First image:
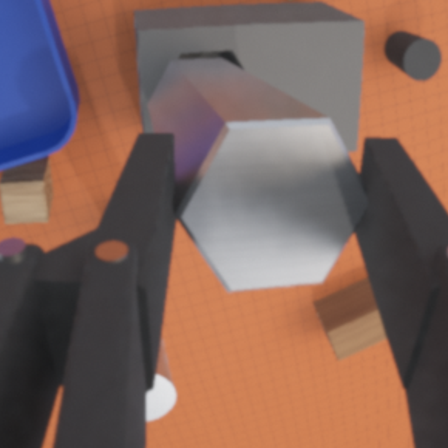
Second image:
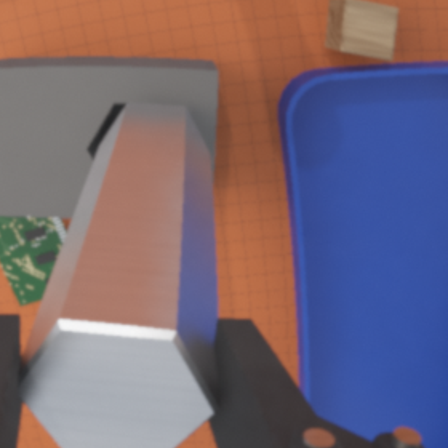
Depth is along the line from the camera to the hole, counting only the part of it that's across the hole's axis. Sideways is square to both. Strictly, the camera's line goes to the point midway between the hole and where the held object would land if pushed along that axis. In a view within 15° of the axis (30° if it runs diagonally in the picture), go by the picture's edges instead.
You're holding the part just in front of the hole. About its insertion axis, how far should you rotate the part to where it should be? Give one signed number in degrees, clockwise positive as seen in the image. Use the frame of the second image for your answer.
-2°

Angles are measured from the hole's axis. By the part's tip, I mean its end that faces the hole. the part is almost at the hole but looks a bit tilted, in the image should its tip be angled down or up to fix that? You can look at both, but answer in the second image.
its tip should be angled down.

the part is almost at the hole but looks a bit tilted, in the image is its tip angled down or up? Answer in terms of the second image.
its tip is angled up.

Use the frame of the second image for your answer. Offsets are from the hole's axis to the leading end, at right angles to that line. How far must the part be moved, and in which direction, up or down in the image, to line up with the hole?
2.1 mm down

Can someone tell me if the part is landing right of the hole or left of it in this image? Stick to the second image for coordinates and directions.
It's landing right of it.
